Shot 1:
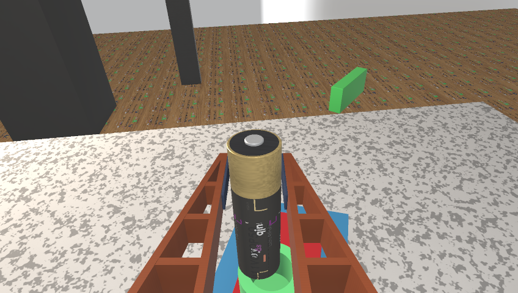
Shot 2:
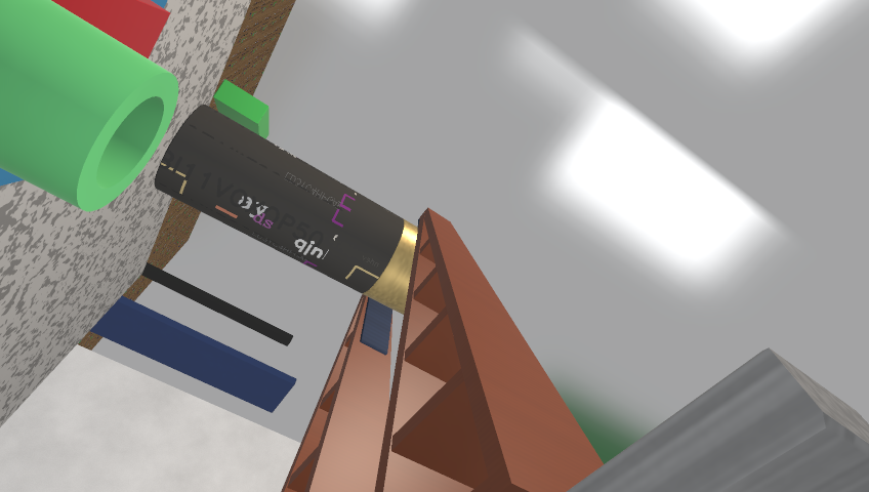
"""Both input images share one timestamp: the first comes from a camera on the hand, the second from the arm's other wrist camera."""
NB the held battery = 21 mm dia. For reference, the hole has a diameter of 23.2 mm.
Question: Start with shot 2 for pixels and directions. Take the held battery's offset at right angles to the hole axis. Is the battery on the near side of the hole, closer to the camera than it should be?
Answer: Yes

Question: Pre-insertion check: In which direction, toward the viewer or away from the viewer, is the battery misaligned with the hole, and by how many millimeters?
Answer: Toward the viewer, 4 mm

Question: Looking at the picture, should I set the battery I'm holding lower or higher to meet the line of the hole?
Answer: lower

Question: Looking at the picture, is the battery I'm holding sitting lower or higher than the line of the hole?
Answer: higher

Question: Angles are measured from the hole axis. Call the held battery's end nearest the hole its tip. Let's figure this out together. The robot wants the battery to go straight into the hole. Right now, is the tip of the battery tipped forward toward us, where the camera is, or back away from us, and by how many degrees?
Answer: Forward toward us, 3 degrees.
